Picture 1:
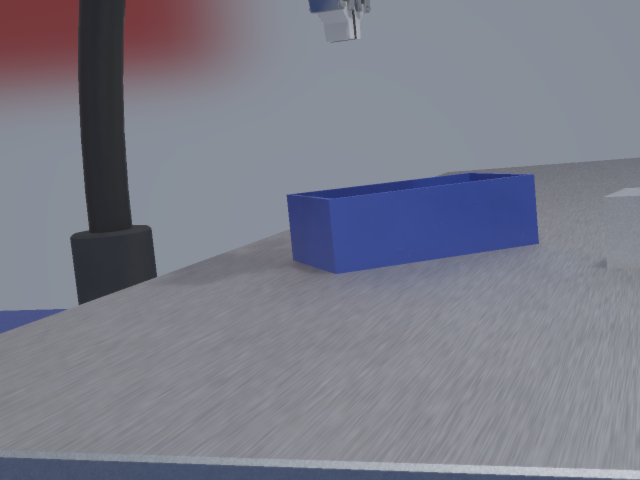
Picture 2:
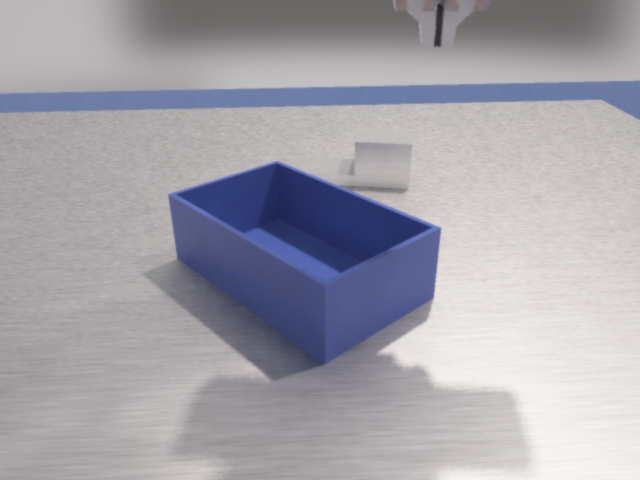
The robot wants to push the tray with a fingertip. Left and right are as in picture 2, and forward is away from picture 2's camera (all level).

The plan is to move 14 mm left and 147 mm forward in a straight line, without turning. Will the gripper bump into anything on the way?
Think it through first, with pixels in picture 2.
Path of the gripper's tip: (435, 43) to (388, 14)
Height above the table: 174 mm to 174 mm
Nothing is in the way.
Answer: No
